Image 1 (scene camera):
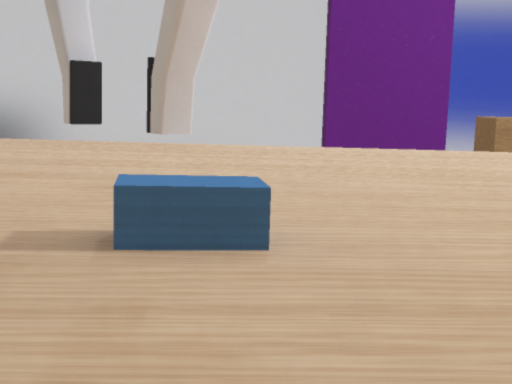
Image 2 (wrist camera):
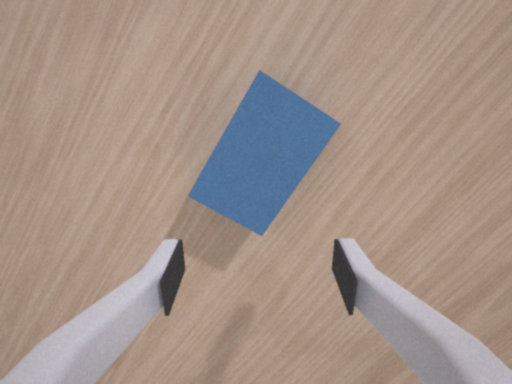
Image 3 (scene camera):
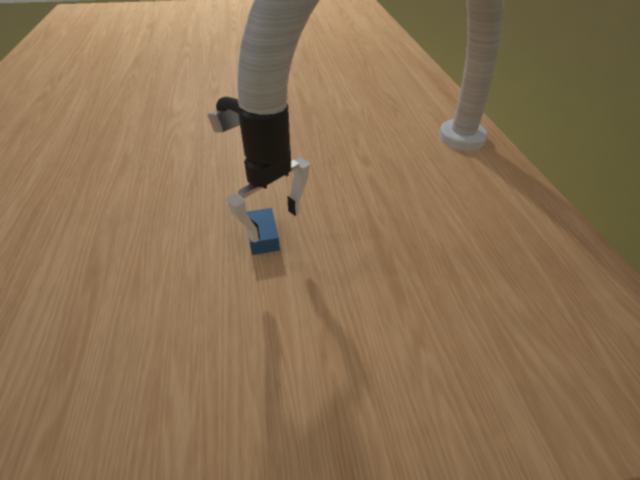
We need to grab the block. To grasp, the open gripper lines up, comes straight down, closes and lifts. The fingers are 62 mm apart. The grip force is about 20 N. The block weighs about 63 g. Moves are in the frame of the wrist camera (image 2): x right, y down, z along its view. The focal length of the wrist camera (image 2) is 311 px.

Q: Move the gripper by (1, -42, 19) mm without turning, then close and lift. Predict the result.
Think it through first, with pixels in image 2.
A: Open fingertips: (195, 160) and (324, 159)
Their height above the table: 16 mm
Way in: clear.
The fingers overlap it by 10 mm from their tips.
Width at the pads: 49 mm
Once gripped, the pads press on it about 15° from head-on.
Weight: about 63 g
Center of mass: (260, 154), 3 mm horizontally from the middle of where it's gripped
The pads can hold that.
Answer: It's held firmly, and lifts cleanly.

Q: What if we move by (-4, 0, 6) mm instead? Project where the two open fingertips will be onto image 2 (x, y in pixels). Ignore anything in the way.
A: (177, 251) and (319, 251)
